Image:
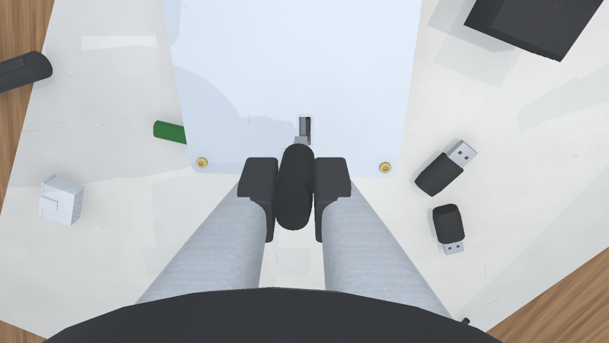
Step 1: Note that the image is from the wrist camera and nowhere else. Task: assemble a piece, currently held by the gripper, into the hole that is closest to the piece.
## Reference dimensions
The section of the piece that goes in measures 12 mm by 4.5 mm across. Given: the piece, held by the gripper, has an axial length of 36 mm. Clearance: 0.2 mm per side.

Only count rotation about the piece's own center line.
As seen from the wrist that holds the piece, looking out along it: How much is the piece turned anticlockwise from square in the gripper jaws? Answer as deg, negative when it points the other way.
0
